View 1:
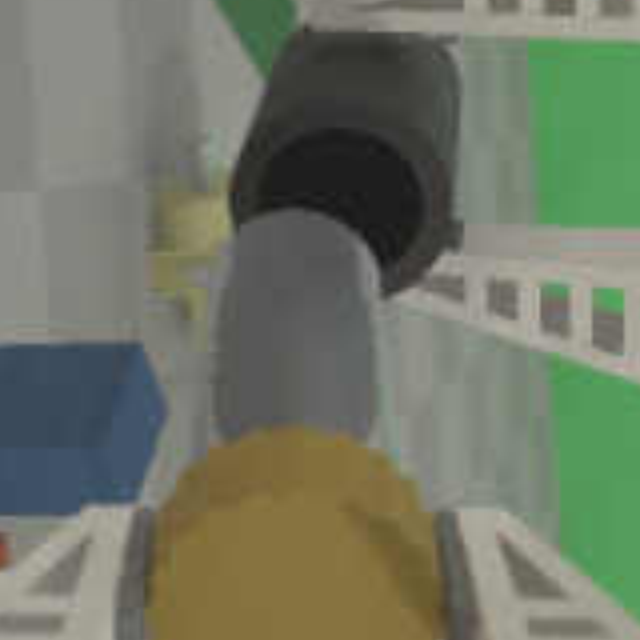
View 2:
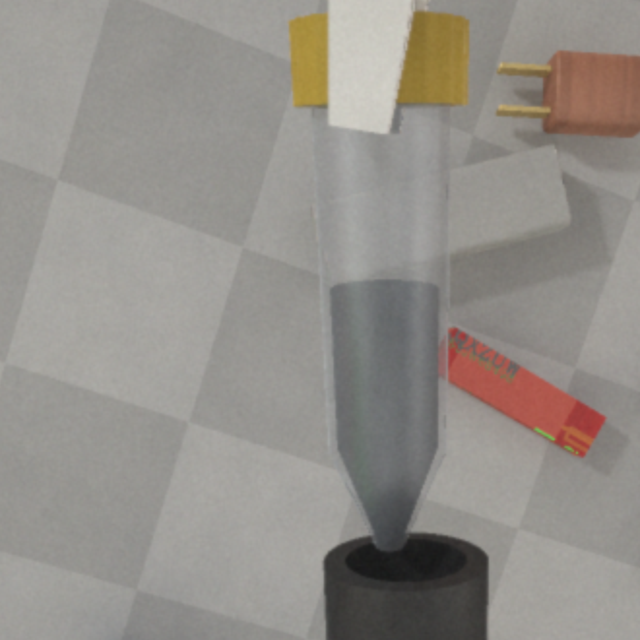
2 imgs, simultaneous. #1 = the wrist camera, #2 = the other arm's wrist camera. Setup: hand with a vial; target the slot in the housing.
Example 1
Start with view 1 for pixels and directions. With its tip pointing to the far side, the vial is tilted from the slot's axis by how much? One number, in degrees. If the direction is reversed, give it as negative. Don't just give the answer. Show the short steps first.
Tip at (293, 227)
50 mm back along its center line: (294, 406)
If it were straight, that would be at (243, 405)
The difference has a component of 10.6 px to the near side
At about 7.74 px/mm, that's 10.6 / 7.74 = 1.4 mm
Its rear end leans asin(1.4 / 50) = 2° that way, so its tip points to the far side
Final answer: 2

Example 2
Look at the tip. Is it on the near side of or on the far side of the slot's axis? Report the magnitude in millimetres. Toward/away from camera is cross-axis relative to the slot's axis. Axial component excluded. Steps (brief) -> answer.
View 1: tip at (293, 227), slot at (340, 205)
View 2: tip at (389, 545), slot at (406, 558)
Let g be the gap along the axis, d the offset away from view 1's camera, and s the offset to the right in view 1
s ≈ -5.4 mm
In view 1 it looks 4.4 mm out along the axis: 0.4 g + 0.92 d + 0.03 s = 4.4
In view 2 it looks 2.8 mm out along the axis: 0.93 g + 0.1 d - 0.34 s = 2.8
Solving: g = 0.5 mm, d = 4.7 mm
Final answer: far side, 4.7 mm

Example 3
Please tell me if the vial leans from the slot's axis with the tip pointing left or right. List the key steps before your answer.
Tip at (293, 227)
50 mm back along its center line: (294, 406)
If it were straight, that would be at (243, 405)
The difference has a component of 49.6 px right
At about 8.92 px/mm, that's 49.6 / 8.92 = 5.6 mm
Its rear end leans asin(5.6 / 50) = 6° that way, so its tip points left
Final answer: left
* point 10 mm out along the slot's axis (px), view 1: (333, 234)
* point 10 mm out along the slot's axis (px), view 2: (405, 508)
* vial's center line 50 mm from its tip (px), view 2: (384, 284)
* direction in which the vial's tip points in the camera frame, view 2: [0.01, 0.92, 0.40]
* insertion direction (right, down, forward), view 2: [0.01, 0.96, 0.30]
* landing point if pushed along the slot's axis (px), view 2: (389, 547)
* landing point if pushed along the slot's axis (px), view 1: (294, 225)
